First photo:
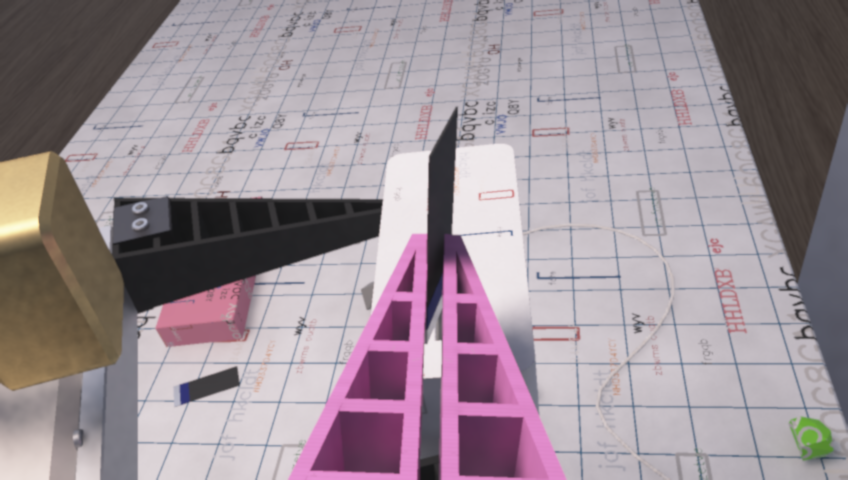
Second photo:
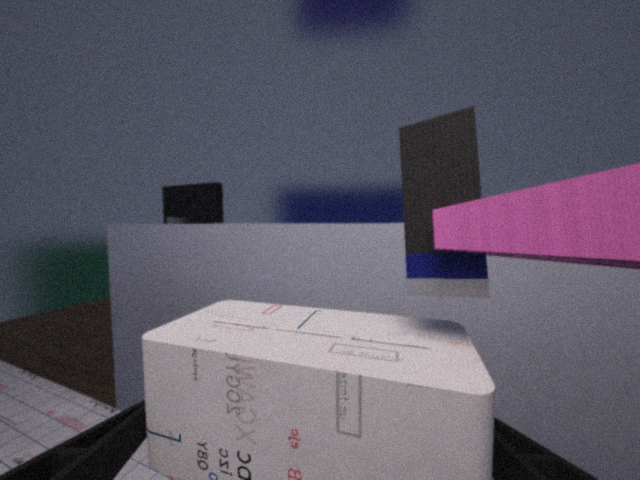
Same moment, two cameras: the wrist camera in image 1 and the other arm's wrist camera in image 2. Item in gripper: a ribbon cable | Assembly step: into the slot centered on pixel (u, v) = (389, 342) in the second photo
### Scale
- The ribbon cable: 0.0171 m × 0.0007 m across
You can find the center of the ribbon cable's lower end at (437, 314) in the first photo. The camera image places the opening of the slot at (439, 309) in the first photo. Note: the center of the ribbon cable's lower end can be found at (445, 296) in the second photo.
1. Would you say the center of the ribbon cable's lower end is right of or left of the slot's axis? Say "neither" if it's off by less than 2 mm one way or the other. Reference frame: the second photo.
right

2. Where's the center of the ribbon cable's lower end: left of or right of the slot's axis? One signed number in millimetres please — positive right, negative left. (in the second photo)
12.3

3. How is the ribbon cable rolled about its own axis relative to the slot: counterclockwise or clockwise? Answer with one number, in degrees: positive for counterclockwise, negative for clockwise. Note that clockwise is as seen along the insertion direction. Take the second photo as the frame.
-15

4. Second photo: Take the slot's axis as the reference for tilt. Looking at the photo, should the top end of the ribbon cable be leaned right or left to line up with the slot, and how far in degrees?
Right, 4°

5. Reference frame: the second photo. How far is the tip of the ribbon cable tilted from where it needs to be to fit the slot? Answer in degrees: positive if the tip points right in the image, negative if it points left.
+4°

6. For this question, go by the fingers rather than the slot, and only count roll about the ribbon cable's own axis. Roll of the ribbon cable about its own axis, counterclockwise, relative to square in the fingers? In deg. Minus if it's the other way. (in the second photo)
-15

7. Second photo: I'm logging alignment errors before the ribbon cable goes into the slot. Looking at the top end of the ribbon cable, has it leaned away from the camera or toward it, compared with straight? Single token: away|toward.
away
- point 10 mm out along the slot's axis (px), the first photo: (433, 278)
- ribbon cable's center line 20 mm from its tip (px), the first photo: (440, 237)
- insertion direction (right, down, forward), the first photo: [0.14, 0.73, 0.66]
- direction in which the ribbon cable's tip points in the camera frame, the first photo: [-0.01, 0.78, 0.63]
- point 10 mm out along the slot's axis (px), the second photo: (389, 301)
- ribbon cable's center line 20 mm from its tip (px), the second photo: (440, 210)
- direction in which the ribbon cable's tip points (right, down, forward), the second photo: [0.02, 0.99, -0.10]
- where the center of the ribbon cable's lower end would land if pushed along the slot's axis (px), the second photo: (444, 347)
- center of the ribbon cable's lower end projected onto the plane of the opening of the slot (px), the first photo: (445, 351)

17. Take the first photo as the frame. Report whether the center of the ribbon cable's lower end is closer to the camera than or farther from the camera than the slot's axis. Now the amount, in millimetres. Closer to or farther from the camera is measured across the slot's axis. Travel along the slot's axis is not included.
12.4 mm closer

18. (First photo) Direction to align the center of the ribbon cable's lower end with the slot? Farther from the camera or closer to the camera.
farther

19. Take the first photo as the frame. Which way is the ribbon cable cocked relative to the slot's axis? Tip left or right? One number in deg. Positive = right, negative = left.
-9
